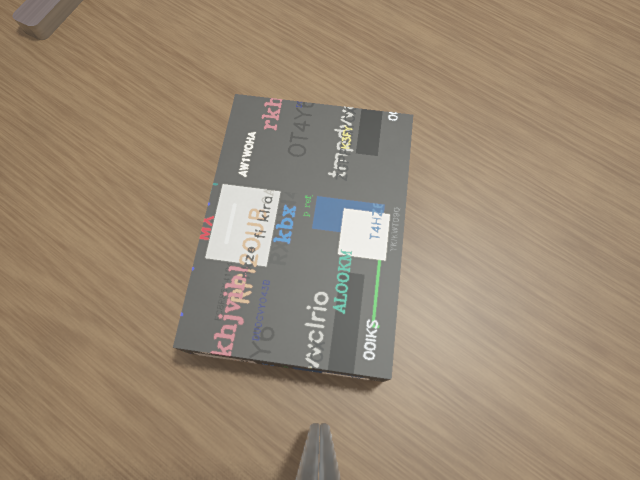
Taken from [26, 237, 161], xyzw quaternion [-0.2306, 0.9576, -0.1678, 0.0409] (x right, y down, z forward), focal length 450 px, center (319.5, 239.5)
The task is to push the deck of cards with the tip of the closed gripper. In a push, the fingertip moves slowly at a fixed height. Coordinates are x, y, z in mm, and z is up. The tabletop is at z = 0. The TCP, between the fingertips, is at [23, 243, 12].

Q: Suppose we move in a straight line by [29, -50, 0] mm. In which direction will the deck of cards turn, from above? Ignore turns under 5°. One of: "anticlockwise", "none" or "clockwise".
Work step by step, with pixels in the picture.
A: The push goes from [319, 429] to [310, 251].
In the picture, it goes mostly up.
The center of mass is at [305, 230].
The push's line passes through the center of mass.
Pushing up, through the center of mass, slides it with almost no turn.
Answer: none

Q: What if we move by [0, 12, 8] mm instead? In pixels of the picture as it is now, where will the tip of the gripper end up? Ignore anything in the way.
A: [300, 471]

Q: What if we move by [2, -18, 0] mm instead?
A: [340, 371]
